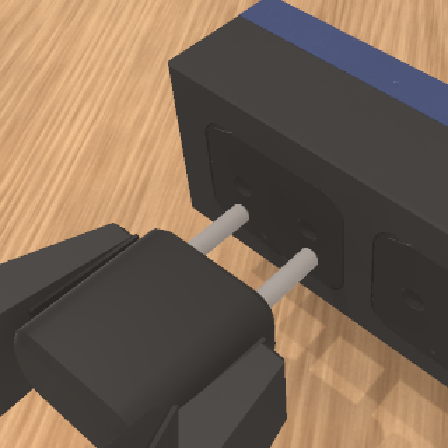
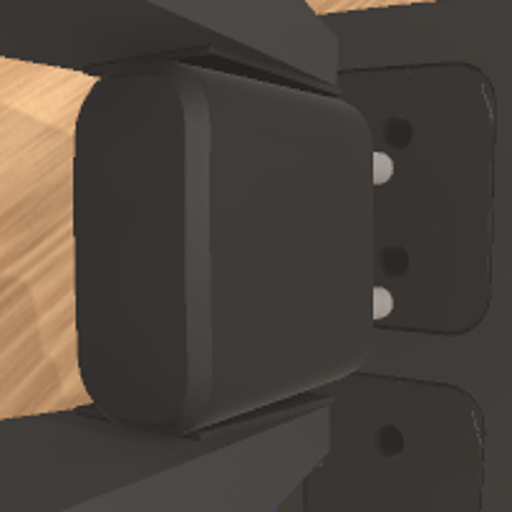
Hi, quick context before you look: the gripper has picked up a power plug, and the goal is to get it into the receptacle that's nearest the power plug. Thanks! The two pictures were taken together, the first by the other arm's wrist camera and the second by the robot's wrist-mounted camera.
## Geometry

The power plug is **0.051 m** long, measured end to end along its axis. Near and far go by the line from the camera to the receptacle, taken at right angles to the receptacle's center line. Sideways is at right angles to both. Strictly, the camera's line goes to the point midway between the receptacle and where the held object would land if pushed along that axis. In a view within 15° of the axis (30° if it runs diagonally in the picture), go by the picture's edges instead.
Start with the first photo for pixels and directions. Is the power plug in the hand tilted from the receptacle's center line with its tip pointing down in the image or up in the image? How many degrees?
Down, 1°
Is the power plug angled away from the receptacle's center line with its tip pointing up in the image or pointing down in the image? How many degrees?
Down, 1°
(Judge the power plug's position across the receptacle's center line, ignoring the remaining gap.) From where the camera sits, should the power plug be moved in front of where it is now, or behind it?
behind
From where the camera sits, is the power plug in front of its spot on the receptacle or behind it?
in front
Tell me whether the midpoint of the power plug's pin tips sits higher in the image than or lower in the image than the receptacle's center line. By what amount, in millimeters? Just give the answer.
Lower, 4.4 mm
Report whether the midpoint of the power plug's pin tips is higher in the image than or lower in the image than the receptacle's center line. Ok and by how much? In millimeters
Lower, 4.4 mm
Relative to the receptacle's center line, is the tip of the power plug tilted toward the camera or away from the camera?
Away
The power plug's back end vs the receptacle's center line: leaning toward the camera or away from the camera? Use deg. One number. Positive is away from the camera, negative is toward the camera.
-3
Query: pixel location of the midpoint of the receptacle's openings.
[273, 207]
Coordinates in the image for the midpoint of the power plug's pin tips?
[276, 232]
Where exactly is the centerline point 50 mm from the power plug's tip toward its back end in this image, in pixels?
[77, 403]
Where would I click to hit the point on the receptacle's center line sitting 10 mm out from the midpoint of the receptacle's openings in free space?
[240, 236]
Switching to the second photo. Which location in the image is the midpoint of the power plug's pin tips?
[380, 235]
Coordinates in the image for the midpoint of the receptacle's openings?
[394, 197]
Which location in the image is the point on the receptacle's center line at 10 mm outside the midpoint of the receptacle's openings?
[359, 195]
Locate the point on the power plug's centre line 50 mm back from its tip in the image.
[134, 249]
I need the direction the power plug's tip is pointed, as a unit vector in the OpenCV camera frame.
[0.43, -0.05, 0.90]
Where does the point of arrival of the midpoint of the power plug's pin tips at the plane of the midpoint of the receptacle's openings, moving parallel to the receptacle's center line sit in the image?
[397, 235]
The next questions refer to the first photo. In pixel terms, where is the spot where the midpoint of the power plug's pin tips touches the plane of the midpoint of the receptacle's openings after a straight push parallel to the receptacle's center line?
[292, 218]
